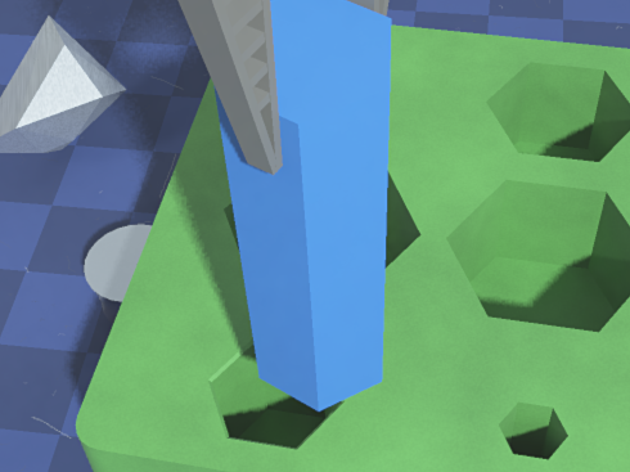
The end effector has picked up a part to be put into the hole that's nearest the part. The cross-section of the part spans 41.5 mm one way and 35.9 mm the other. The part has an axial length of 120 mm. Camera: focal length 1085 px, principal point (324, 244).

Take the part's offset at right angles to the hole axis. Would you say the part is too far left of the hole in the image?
No
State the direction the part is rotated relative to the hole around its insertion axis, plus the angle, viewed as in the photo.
clockwise, 21°
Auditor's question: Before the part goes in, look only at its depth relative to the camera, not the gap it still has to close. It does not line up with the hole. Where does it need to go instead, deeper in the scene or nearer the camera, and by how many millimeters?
Deeper in the scene, 2.0 mm
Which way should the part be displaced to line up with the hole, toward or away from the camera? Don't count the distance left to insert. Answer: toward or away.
away
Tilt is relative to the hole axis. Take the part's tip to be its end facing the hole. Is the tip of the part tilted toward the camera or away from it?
away
